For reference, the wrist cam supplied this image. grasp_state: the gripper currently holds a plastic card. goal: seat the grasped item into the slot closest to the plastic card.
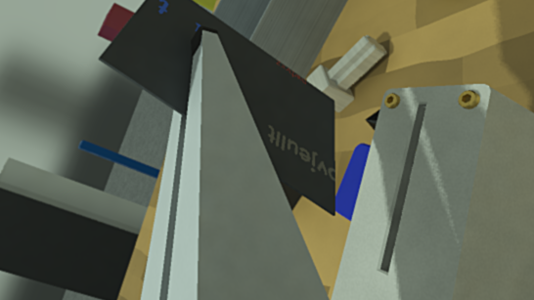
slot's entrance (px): (402,182)
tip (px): (334,150)
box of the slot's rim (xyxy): [378, 103, 425, 272]
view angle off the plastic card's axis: 60.1 degrees
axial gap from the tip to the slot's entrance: 16.5 mm
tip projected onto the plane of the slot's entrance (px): (369,166)
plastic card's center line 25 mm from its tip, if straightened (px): (278,123)

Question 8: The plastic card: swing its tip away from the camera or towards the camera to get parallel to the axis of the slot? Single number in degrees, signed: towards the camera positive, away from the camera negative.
-8.4

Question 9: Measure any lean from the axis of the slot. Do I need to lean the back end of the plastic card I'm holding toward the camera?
Yes.

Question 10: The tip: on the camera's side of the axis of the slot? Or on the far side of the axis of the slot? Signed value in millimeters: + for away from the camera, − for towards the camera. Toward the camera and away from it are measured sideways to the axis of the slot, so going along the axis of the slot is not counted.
+16.0

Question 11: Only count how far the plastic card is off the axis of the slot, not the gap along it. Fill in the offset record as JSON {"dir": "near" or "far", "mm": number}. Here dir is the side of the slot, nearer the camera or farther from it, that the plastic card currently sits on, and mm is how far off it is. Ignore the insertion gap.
{"dir": "far", "mm": 16.0}

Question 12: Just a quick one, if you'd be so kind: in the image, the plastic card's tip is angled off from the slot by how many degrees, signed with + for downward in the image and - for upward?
+9.0°

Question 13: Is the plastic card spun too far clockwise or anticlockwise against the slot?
anticlockwise

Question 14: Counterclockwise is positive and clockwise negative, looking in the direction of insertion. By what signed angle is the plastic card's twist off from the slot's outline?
+35.0°
